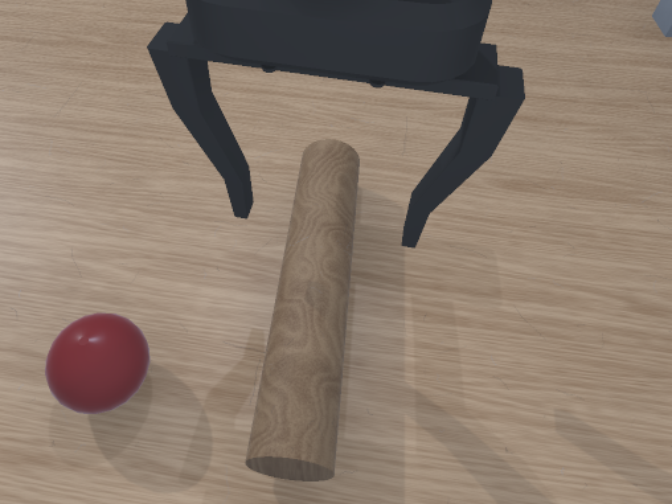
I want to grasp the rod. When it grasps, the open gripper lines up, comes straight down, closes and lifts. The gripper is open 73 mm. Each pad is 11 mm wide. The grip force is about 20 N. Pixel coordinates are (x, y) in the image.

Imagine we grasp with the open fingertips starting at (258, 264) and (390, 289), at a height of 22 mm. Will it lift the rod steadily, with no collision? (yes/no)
yes
